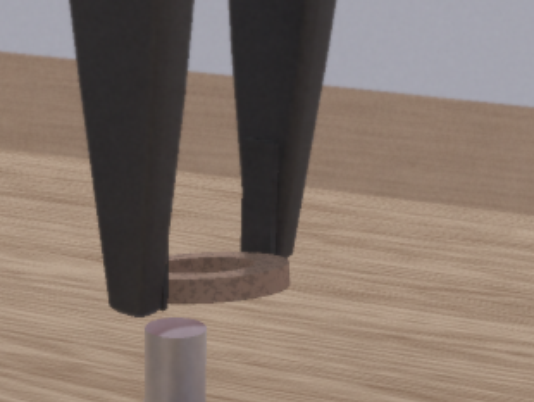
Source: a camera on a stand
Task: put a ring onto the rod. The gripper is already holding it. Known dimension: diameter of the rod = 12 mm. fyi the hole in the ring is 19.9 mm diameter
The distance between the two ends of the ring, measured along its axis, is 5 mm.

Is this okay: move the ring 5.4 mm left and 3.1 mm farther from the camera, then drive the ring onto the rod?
Not yet. Swing the ring's top 3 deg right and 8 deg closer to the camera, pivoting on its lower end. Then make that move, and slide it straight on.
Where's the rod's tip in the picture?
(176,327)
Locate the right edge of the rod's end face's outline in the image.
(206,327)
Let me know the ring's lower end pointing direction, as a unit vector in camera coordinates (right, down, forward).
[0.04, 0.99, 0.10]
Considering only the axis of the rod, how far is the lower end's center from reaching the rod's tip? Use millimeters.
8.9 mm
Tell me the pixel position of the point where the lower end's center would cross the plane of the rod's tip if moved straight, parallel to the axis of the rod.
(203,333)
